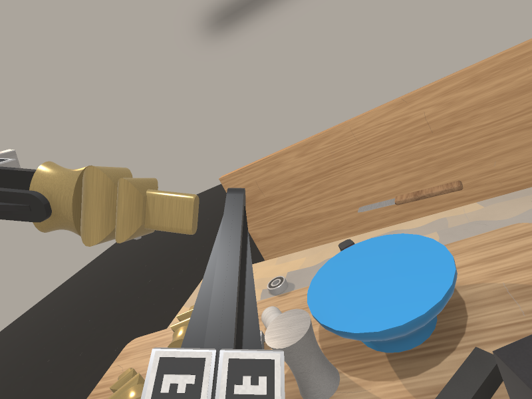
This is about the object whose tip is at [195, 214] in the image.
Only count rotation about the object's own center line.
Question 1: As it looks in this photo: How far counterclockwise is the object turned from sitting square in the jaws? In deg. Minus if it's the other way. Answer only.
-19
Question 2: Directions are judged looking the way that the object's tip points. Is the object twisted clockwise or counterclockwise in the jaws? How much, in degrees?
19° counterclockwise
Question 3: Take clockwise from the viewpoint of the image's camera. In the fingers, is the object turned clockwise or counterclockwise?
Clockwise
